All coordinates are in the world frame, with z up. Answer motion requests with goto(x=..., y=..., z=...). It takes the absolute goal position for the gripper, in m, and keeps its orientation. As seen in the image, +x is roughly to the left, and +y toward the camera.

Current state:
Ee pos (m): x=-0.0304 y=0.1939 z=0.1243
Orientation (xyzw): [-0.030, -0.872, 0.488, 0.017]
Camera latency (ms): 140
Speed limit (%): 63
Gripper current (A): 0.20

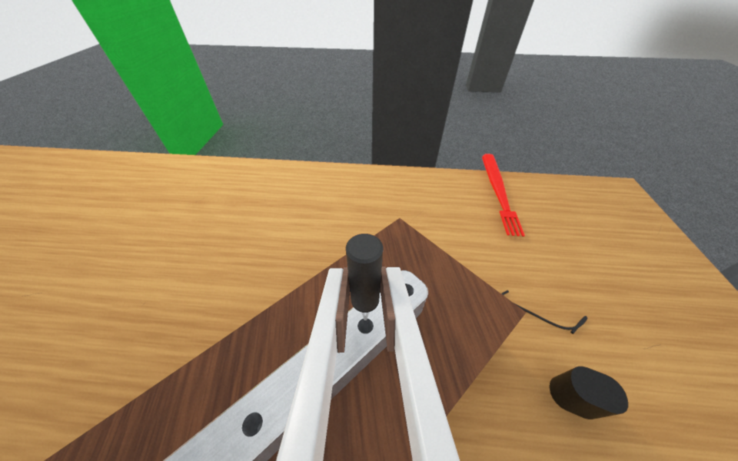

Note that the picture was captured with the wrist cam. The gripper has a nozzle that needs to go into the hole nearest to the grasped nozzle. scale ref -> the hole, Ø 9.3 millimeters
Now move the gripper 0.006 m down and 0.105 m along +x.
goto(x=0.0746, y=0.1939, z=0.1183)
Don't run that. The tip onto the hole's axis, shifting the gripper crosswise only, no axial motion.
goto(x=-0.0304, y=0.1936, z=0.1243)
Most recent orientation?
[-0.030, -0.872, 0.488, 0.017]
